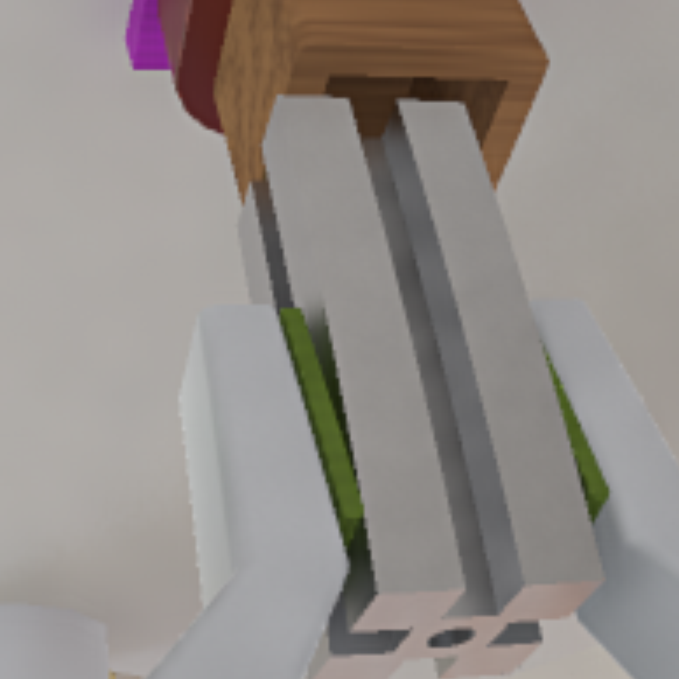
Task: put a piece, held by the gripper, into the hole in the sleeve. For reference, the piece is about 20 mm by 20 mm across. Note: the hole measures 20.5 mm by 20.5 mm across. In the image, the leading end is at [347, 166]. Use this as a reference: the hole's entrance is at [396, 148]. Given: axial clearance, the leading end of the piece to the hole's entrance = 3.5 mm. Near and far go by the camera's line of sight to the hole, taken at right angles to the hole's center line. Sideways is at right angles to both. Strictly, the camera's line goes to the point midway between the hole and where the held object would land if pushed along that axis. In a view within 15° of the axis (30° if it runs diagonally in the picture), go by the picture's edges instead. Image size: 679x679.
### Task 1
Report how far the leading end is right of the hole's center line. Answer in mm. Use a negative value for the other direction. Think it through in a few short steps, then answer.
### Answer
Leading end at [347, 166], hole at [396, 148]
Gap along the axis ≈ 3.5 mm
Pushed straight in, it lands at [339, 142]
Its miss has a component of 51.2 px left
Scale that way ≈ 9.24 px/mm
Offset = 51.2 / 9.24 = 5.5 mm
=> -5.5

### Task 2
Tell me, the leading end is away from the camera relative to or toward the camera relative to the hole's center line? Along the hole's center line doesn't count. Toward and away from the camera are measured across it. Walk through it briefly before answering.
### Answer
Leading end at [347, 166], hole at [396, 148]
Gap along the axis ≈ 3.5 mm
Pushed straight in, it lands at [339, 142]
Its miss has a component of 24.8 px toward the camera
Scale that way ≈ 6.3 px/mm
Offset = 24.8 / 6.3 = 3.9 mm
=> toward

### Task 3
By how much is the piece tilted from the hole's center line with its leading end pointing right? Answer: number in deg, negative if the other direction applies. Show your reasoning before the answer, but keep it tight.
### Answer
Leading end at [347, 166]
50 mm back along its center line: [446, 615]
If it were straight, that would be at [471, 600]
The difference has a component of 28.5 px left
At about 11.84 px/mm, that's 28.5 / 11.84 = 2.4 mm
Its tail end leans asin(2.4 / 50) = 3° that way, so its leading end points right
=> 3

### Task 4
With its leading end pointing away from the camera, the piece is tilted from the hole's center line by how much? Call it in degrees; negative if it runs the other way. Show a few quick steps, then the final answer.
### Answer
Leading end at [347, 166]
50 mm back along its center line: [446, 615]
If it were straight, that would be at [471, 600]
The difference has a component of 7.6 px away from the camera
At about 4.59 px/mm, that's 7.6 / 4.59 = 1.7 mm
Its tail end leans asin(1.7 / 50) = 2° that way, so its leading end points toward the camera
=> -2

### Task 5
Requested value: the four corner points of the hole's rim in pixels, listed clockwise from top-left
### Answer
[329, 75], [509, 80], [453, 213], [286, 213]

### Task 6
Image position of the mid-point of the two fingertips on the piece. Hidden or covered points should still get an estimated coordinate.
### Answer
[388, 353]

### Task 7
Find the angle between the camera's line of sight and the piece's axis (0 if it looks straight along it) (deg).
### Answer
51
